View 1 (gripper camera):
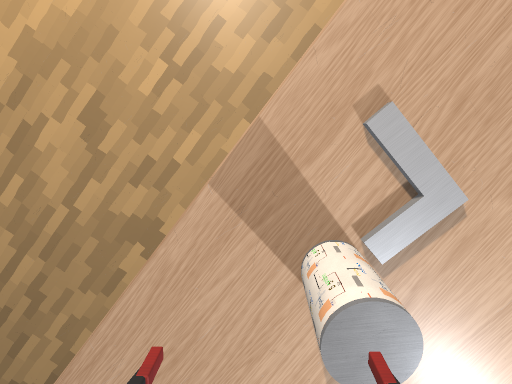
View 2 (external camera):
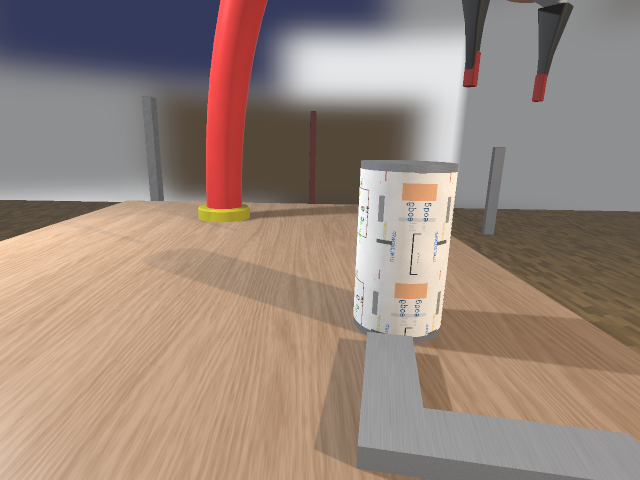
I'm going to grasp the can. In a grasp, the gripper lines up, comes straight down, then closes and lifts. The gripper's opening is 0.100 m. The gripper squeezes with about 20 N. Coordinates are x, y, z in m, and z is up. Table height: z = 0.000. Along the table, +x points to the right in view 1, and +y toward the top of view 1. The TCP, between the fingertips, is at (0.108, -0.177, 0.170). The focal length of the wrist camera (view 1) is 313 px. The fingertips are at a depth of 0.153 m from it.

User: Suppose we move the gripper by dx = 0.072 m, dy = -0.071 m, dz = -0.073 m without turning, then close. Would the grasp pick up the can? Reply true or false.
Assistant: false
